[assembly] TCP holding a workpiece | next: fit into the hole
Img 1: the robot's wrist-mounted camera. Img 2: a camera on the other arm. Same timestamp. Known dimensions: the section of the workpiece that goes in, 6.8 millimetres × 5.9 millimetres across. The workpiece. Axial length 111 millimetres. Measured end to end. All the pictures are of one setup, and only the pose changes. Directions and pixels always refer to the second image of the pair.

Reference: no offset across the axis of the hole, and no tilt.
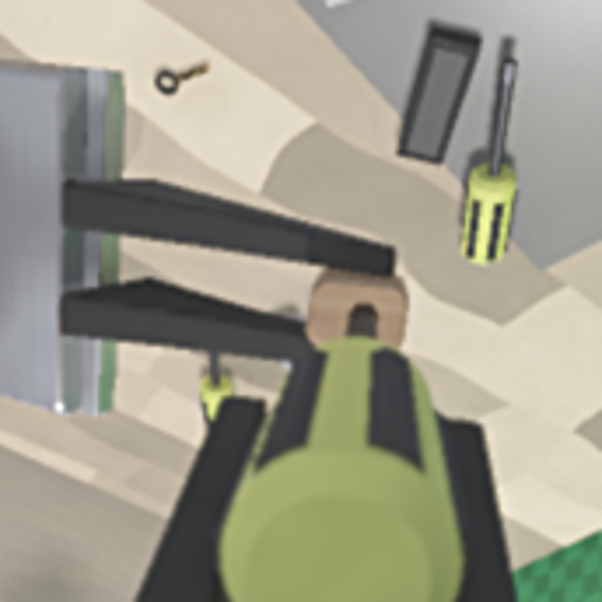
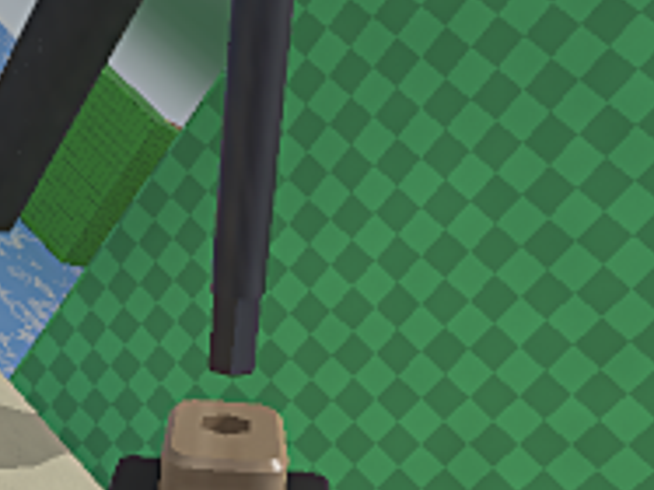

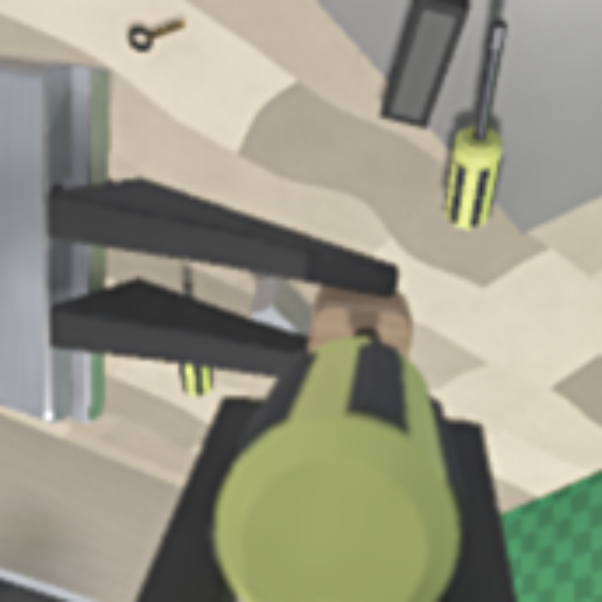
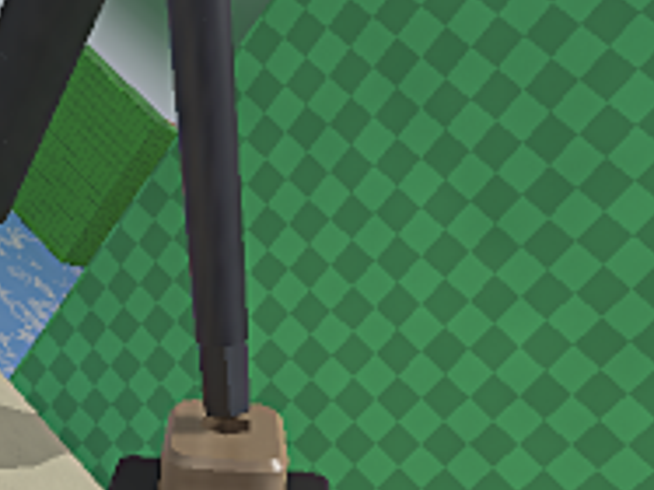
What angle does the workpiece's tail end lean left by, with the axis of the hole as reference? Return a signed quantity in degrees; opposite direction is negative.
8
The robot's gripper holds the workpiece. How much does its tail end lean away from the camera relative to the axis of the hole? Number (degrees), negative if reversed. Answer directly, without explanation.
-4

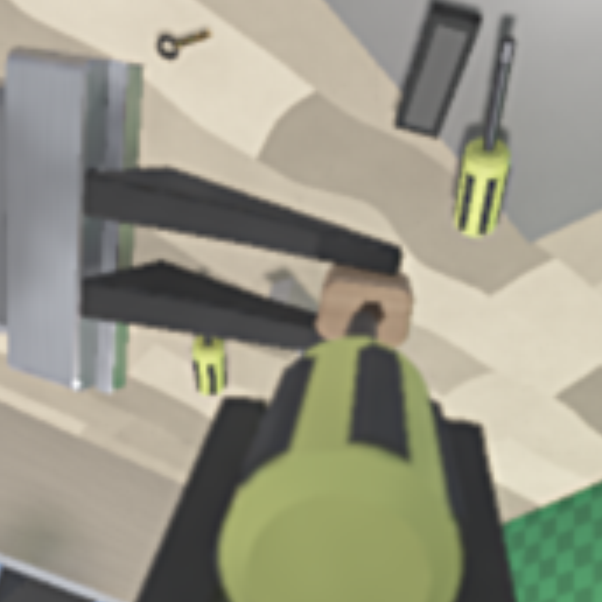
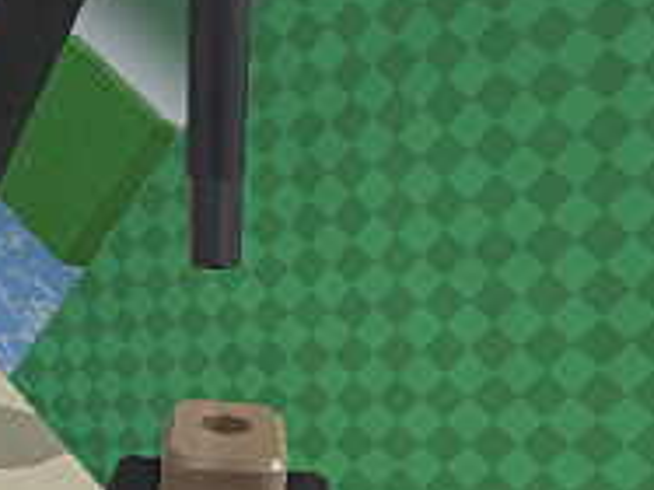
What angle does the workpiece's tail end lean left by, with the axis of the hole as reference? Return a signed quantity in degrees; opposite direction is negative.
3
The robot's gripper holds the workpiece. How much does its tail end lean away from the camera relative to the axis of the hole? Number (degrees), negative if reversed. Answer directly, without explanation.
-1

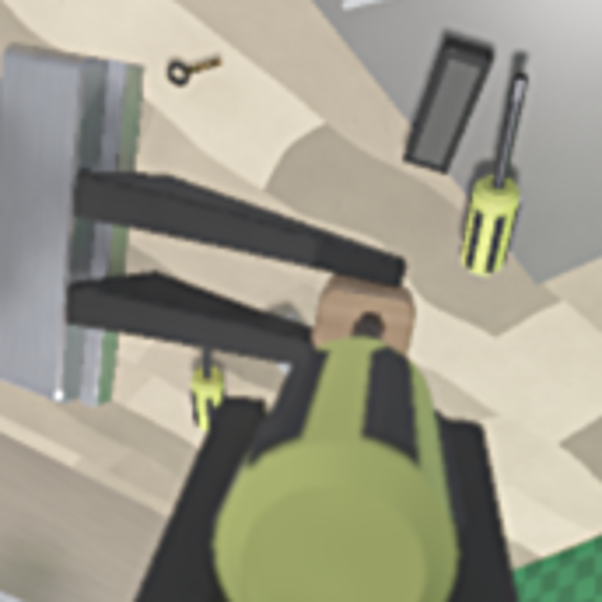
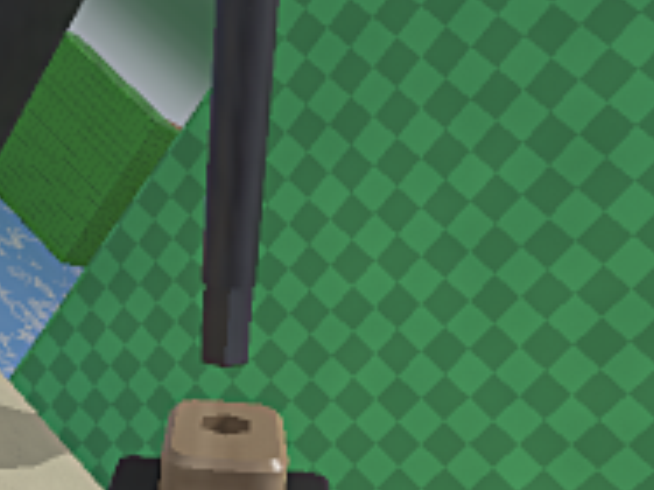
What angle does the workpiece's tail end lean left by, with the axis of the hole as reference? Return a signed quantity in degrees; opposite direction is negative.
1
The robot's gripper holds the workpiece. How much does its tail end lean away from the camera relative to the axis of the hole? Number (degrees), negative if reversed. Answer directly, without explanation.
-1
